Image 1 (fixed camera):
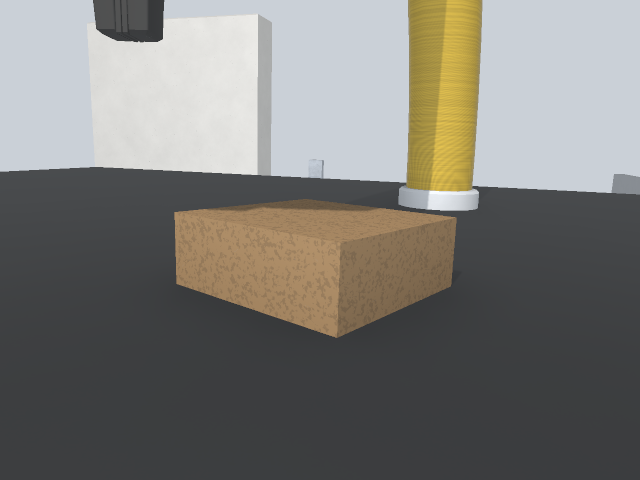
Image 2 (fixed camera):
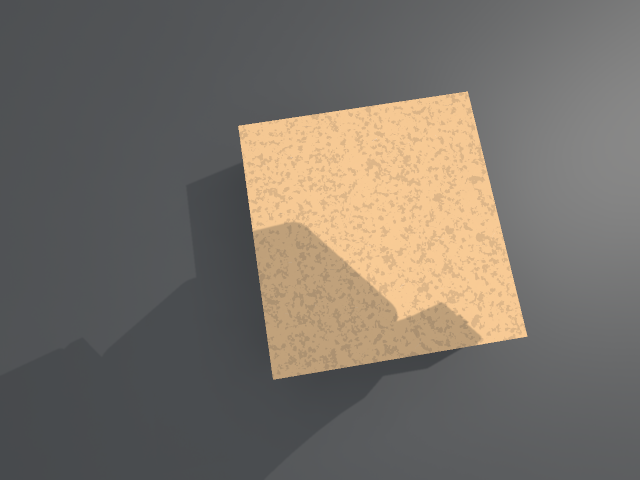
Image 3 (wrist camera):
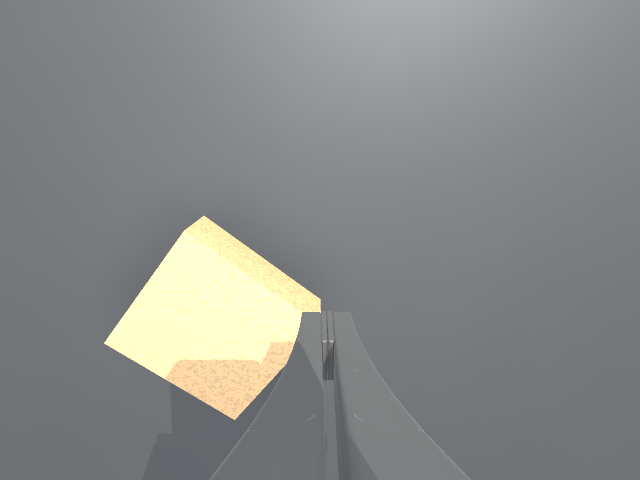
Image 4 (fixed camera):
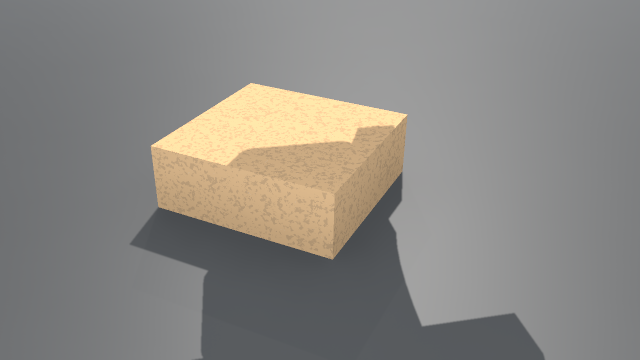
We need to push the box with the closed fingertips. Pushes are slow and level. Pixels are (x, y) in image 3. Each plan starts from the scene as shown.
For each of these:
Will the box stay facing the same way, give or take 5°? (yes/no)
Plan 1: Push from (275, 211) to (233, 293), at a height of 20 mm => yes
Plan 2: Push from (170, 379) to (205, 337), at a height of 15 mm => yes
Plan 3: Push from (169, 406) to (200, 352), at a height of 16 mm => yes
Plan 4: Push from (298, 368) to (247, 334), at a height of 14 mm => yes
